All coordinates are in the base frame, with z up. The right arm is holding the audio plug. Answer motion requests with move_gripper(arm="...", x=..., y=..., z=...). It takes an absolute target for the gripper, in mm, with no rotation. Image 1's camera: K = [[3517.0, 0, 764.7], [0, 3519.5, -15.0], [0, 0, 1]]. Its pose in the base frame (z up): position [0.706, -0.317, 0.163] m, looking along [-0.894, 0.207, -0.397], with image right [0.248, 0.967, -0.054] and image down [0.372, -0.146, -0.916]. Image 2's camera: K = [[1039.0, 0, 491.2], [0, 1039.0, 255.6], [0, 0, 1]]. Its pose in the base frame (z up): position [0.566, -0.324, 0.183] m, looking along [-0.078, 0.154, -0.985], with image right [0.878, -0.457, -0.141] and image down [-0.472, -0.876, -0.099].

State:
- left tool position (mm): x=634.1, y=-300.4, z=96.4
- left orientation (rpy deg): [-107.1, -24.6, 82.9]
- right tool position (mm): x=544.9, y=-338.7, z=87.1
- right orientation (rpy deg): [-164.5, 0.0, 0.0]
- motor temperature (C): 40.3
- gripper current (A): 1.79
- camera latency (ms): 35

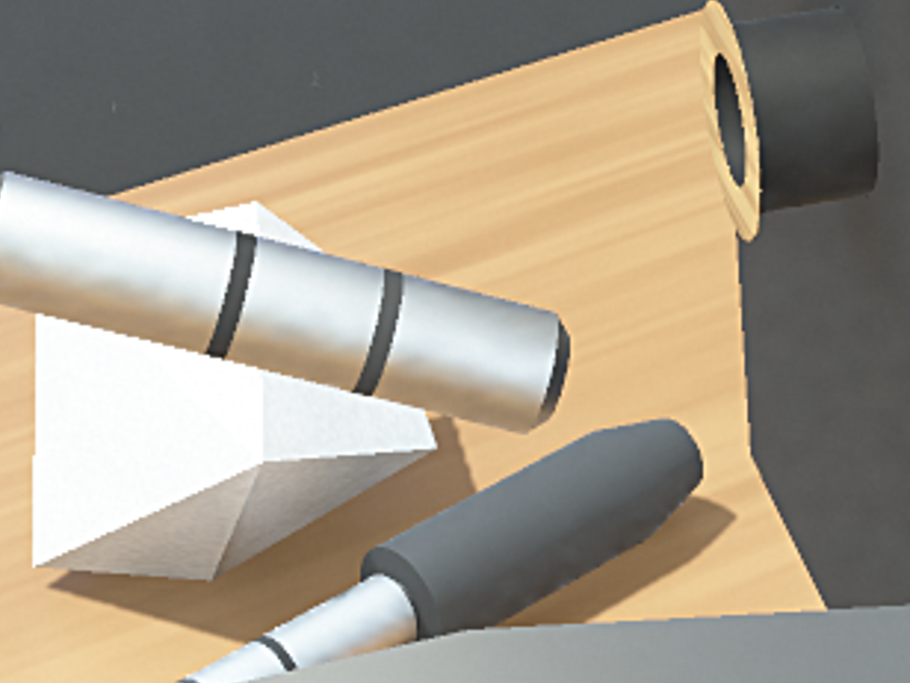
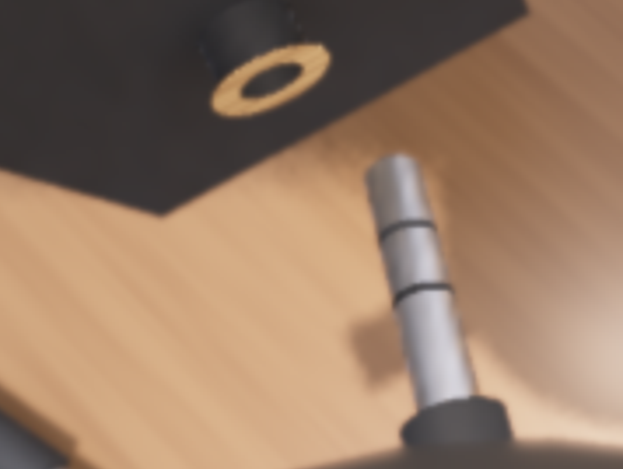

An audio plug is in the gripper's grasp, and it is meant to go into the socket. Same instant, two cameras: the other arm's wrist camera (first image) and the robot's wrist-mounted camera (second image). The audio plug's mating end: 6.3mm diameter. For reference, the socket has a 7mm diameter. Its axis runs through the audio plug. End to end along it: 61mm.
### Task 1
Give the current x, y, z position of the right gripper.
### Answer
x=544.9, y=-338.7, z=87.1
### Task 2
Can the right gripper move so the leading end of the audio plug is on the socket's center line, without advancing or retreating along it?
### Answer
move_gripper(arm="right", x=539.5, y=-338.7, z=97.2)
